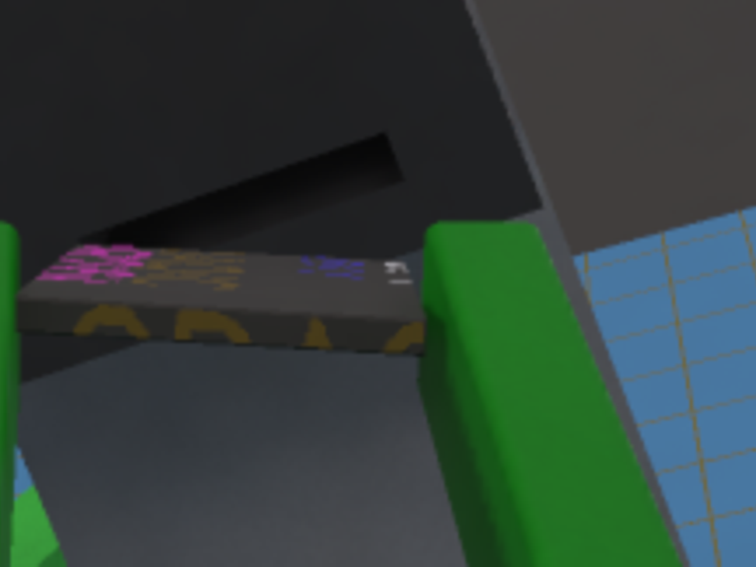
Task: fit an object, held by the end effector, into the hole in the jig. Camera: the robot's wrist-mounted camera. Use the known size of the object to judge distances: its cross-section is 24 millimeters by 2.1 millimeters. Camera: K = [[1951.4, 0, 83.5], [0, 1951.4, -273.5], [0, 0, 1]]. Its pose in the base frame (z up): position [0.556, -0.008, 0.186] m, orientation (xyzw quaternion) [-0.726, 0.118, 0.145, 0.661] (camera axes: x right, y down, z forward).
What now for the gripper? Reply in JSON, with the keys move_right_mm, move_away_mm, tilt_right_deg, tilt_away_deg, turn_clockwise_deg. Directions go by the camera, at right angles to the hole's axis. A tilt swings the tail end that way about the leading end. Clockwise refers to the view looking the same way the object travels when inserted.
{"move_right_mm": -0.1, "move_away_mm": -0.1, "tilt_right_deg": 2, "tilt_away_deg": 17, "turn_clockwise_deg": -22}
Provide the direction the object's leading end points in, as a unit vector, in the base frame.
[0.00, 0.96, -0.28]
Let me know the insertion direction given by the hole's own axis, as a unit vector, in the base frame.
[0.08, 1.00, 0.00]
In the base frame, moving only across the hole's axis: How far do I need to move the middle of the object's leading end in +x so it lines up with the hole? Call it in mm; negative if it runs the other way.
-0.1
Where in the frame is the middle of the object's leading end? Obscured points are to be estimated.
(239, 267)
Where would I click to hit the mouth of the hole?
(239, 210)
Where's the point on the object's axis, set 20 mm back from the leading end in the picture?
(226, 300)
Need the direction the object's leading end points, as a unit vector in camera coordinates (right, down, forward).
[0.12, 0.16, 0.98]
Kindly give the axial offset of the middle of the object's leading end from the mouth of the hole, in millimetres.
11.3
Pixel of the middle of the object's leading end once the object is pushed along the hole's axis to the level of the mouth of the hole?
(241, 210)
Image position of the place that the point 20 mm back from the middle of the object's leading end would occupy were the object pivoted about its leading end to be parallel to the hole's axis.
(233, 392)
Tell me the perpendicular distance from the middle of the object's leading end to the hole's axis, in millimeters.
0.2
